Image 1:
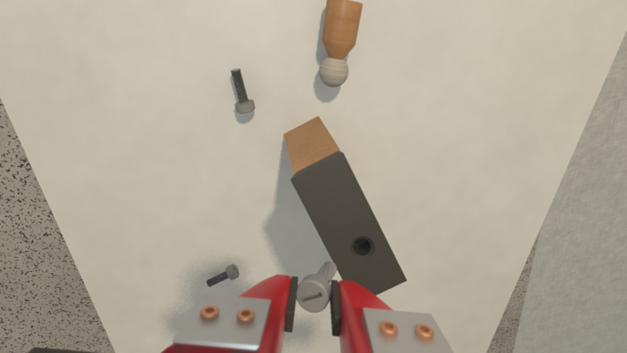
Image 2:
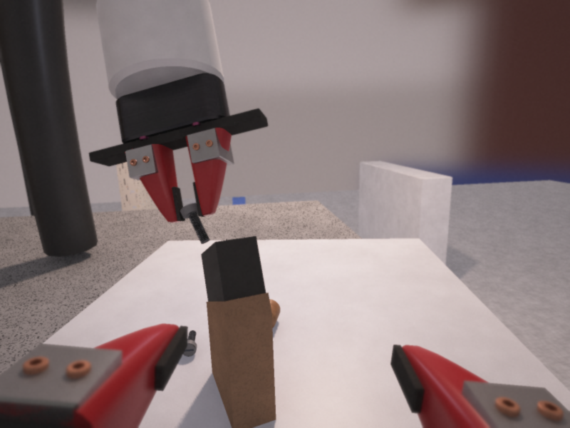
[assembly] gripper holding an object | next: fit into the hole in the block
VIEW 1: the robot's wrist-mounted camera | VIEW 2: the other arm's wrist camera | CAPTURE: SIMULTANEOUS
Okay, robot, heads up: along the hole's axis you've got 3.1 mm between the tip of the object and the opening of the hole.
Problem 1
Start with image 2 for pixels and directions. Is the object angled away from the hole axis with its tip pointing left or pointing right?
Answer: right
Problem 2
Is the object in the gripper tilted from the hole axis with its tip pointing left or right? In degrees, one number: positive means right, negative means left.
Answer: 17
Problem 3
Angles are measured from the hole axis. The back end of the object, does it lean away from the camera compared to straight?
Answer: Yes
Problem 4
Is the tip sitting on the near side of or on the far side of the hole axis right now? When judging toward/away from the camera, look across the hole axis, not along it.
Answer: near side
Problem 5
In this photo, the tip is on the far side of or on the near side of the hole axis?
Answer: near side
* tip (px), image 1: [329, 267]
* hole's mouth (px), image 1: [362, 248]
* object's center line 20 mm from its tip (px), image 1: [314, 291]
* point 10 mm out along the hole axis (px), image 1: [366, 257]
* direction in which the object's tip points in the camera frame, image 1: [0.30, -0.12, 0.94]
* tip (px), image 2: [205, 242]
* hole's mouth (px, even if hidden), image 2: [231, 243]
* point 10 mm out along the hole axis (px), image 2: [228, 227]
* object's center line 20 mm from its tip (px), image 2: [191, 212]
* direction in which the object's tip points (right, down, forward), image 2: [0.46, 0.87, -0.15]
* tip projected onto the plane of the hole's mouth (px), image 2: [206, 247]
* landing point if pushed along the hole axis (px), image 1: [329, 264]
